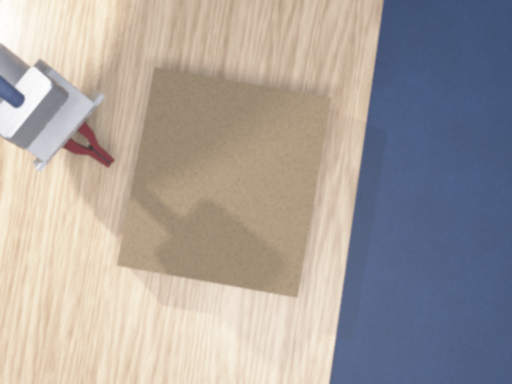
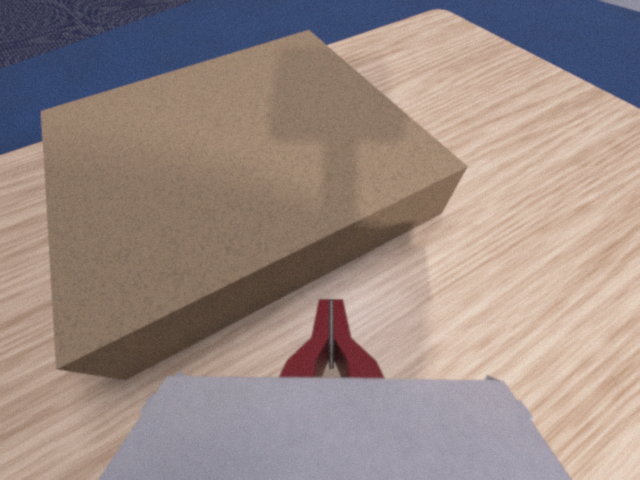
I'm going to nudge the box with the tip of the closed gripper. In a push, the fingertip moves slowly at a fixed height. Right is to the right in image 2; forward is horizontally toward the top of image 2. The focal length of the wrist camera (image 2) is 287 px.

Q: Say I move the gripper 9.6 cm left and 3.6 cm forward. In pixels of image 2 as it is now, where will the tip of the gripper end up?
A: [151, 245]

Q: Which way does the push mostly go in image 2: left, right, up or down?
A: left

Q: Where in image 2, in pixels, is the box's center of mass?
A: [239, 162]

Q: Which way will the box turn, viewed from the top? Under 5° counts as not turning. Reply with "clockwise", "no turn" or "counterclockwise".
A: clockwise

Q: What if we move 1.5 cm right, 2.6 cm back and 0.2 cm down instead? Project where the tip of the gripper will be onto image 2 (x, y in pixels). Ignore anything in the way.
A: [367, 370]

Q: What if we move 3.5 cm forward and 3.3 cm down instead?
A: [330, 270]

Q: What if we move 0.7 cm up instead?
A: [331, 304]

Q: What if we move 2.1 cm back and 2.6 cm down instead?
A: [332, 367]
